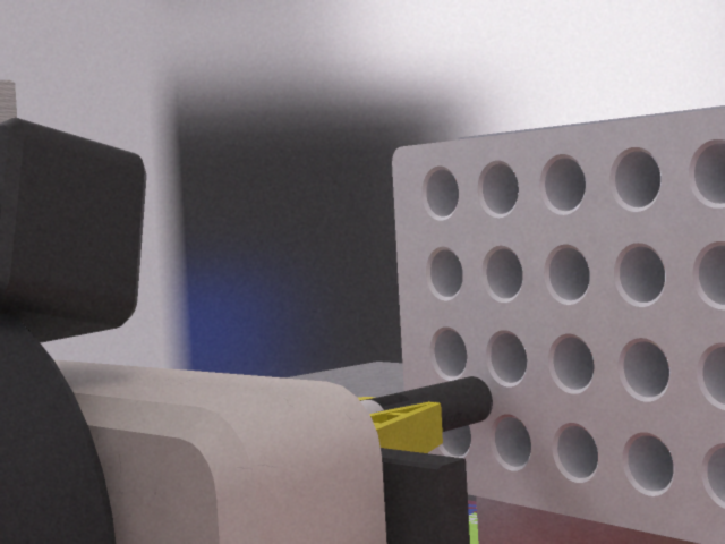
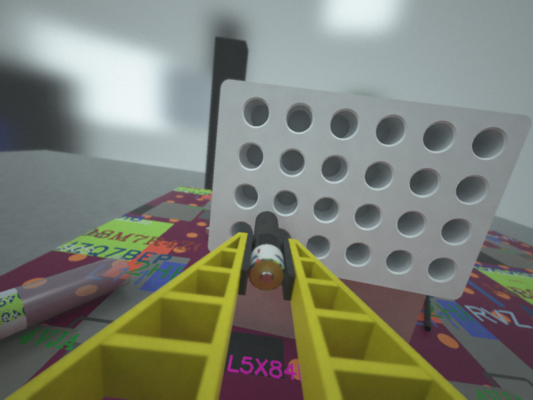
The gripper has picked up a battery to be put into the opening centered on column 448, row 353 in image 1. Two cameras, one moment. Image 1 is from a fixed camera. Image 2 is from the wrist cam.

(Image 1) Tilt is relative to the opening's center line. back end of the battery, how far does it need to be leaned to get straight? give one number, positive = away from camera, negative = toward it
+7°

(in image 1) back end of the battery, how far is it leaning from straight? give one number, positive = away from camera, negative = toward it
-7°

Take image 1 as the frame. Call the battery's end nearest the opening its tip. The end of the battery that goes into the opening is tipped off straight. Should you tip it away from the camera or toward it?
toward

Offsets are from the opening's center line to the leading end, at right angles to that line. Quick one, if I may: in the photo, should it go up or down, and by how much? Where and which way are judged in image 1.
Up, 11 mm

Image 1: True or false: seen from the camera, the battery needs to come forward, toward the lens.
False
